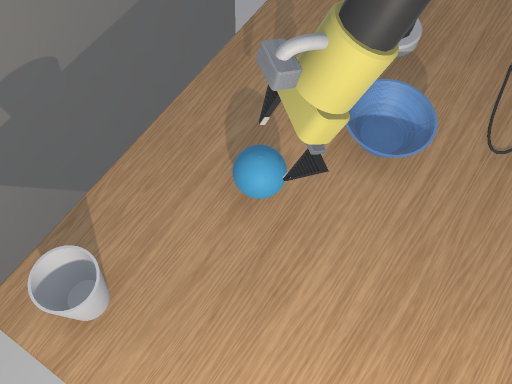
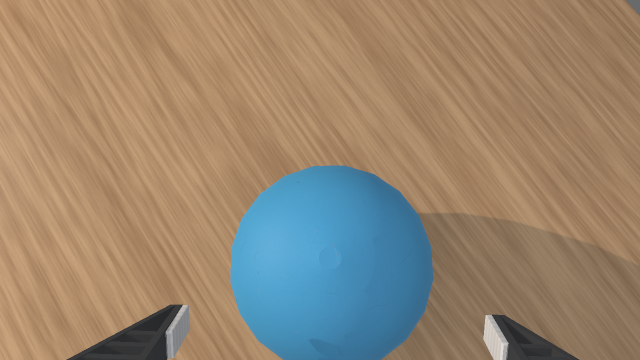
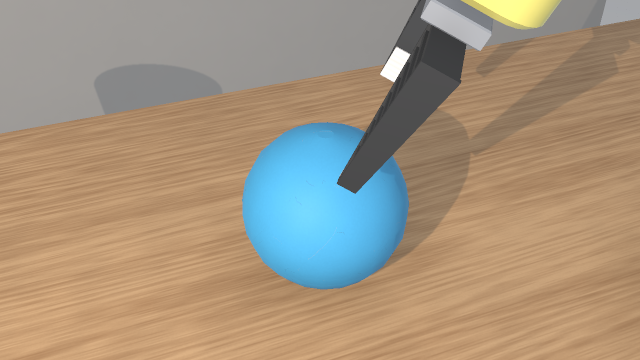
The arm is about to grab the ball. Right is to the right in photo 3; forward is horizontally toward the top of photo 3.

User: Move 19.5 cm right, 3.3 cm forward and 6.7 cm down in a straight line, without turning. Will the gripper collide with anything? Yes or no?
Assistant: Yes
